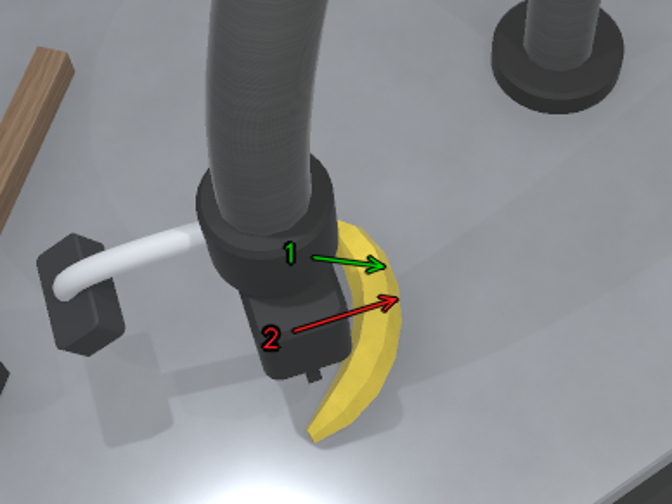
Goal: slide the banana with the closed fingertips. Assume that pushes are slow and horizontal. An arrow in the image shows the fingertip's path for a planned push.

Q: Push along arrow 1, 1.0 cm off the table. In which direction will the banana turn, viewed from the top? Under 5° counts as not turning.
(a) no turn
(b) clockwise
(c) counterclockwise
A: b

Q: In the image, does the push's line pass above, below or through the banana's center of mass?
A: Above it

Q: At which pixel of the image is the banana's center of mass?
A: [363, 321]

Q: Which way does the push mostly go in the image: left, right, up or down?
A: right

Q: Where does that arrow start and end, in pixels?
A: From [313, 257] to [382, 266]
